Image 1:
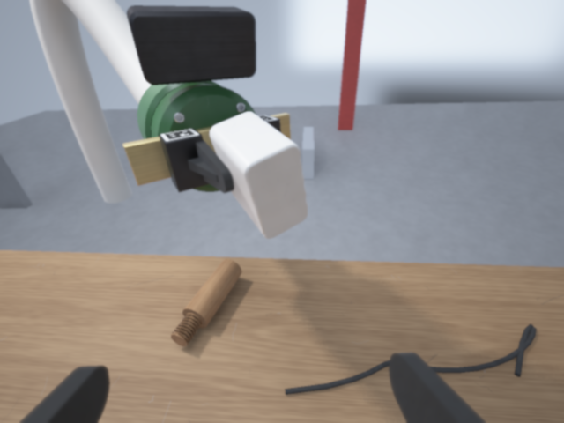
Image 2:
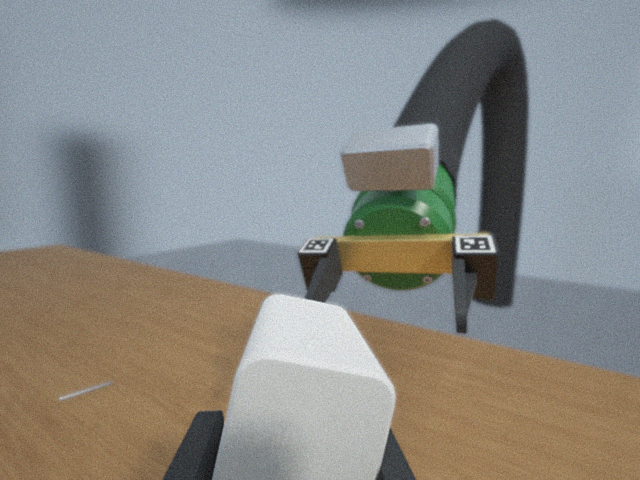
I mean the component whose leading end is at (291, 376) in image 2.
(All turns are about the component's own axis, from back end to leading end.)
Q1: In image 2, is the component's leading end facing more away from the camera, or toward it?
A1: away

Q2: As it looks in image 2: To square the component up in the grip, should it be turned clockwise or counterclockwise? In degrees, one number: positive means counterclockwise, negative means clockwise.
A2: 12.2

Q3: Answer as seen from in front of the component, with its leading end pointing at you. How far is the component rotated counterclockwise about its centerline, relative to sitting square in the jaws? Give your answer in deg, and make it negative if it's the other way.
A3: 12.2
